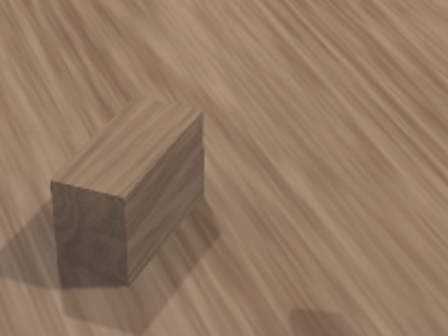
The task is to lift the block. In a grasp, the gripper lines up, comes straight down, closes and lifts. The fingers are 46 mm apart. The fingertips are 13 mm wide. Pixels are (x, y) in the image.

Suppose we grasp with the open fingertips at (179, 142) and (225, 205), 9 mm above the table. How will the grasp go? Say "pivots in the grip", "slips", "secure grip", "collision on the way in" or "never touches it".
slips
